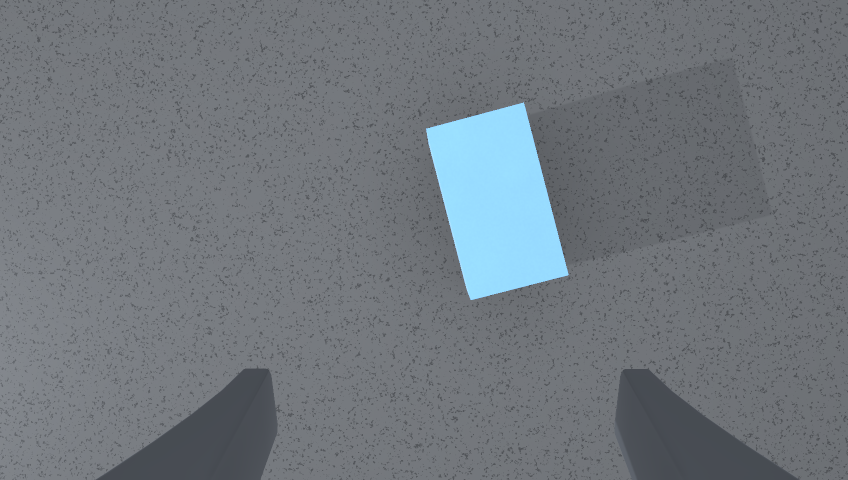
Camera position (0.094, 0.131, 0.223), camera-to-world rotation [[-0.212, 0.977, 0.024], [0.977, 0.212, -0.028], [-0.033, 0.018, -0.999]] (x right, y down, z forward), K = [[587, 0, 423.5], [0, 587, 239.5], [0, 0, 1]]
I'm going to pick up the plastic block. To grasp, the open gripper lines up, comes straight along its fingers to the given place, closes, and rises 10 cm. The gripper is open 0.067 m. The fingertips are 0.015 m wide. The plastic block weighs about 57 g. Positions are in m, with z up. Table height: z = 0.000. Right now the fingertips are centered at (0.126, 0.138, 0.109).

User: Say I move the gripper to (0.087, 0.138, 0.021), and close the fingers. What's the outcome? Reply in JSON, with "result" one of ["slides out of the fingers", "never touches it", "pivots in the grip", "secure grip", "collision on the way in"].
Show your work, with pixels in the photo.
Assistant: Open fingertips: (370, 215) and (565, 213)
Their height above the table: 0.021 m
Way in: clear.
The fingers overlap it by 0.018 m from their tips.
Width at the pads: 0.033 m
Once gripped, the pads press on it head-on.
Weight: about 57 g
Center of mass: (492, 204)
The pads can hold that.
Answer: {"result": "secure grip"}
